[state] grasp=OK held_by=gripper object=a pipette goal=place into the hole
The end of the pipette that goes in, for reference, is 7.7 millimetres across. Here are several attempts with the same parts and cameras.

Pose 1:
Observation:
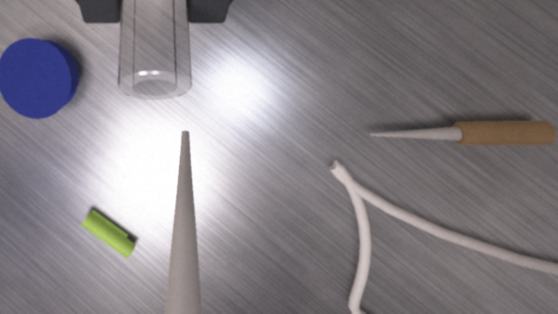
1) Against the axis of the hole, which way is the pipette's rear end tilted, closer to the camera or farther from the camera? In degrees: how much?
7° closer
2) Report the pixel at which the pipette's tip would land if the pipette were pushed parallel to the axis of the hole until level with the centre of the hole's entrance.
(183, 92)

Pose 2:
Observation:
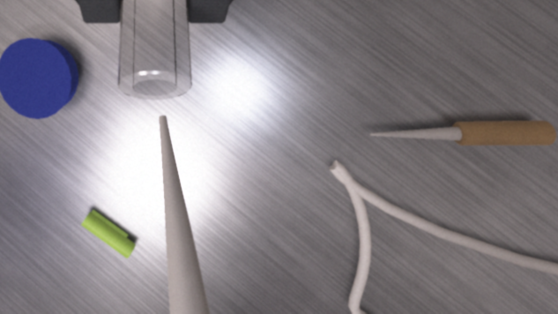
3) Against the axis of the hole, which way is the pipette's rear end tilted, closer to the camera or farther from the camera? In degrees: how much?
6° closer
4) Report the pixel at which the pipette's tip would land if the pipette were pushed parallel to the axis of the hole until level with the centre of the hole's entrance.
(162, 94)

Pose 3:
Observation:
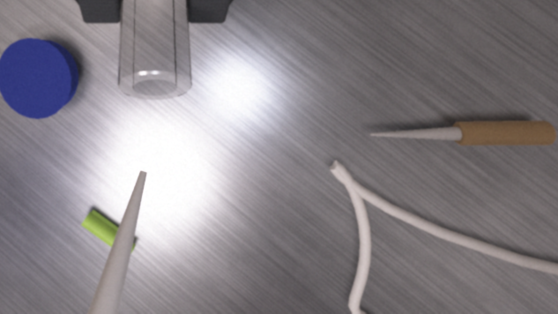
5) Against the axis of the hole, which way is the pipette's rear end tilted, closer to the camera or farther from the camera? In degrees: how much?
0°
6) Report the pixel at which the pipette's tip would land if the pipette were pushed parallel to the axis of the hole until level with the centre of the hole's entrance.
(144, 94)

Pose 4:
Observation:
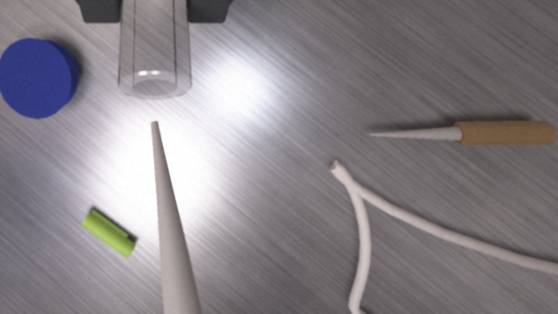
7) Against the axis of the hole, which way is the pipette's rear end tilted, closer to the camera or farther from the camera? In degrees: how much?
3° closer
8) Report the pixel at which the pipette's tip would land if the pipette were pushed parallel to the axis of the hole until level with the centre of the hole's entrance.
(154, 92)

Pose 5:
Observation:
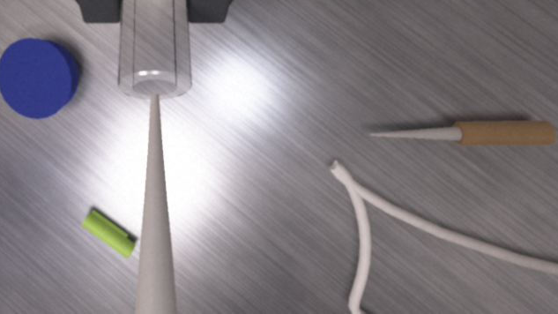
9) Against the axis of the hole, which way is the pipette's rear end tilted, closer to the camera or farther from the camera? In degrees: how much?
0°
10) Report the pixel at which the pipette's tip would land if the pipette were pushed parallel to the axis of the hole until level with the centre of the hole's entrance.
(154, 88)

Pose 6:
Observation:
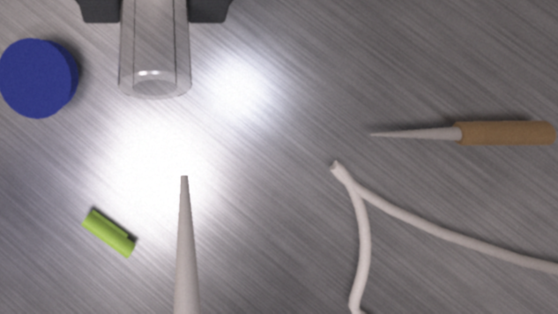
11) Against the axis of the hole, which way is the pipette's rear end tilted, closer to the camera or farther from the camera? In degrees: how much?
1° farther
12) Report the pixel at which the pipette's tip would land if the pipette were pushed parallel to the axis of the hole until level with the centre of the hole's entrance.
(181, 96)

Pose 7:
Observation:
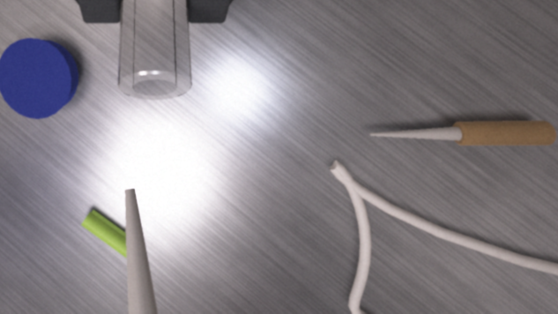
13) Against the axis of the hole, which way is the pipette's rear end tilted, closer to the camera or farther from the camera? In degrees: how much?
2° closer
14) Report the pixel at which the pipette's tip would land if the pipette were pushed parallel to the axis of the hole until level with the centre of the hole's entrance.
(132, 64)

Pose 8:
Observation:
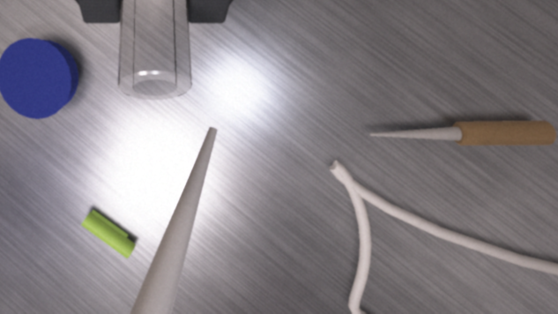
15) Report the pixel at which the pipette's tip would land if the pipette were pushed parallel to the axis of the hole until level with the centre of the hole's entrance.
(210, 86)
